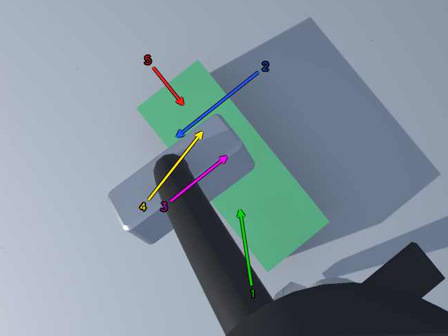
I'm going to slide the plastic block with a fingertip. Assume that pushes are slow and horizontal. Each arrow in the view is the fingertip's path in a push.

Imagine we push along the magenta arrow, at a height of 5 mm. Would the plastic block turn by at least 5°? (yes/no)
yes
